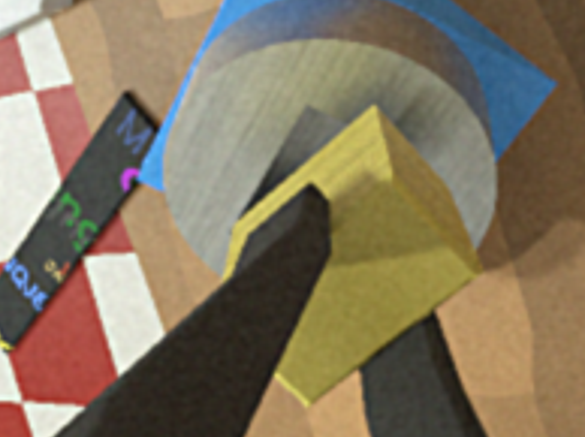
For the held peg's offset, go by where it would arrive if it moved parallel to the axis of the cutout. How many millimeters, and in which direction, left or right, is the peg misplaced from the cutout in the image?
5.0 mm, right
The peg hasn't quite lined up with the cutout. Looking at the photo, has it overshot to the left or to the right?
It has overshot to the right.
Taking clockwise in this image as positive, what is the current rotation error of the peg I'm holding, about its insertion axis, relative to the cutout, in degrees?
+20.3°
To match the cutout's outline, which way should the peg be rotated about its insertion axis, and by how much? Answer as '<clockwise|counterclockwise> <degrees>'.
counterclockwise 20.3
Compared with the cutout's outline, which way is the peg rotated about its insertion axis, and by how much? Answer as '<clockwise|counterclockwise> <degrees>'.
clockwise 20.3
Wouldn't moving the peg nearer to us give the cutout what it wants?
No
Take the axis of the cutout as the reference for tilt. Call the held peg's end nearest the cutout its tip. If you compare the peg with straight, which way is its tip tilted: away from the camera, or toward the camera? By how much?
Away from the camera, 16.4 degrees
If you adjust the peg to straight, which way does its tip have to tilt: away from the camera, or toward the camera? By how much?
Toward the camera, 16.4 degrees
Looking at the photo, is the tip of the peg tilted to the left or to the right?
To the left.
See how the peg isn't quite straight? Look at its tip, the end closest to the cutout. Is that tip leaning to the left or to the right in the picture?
Left
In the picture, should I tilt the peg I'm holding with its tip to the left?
No
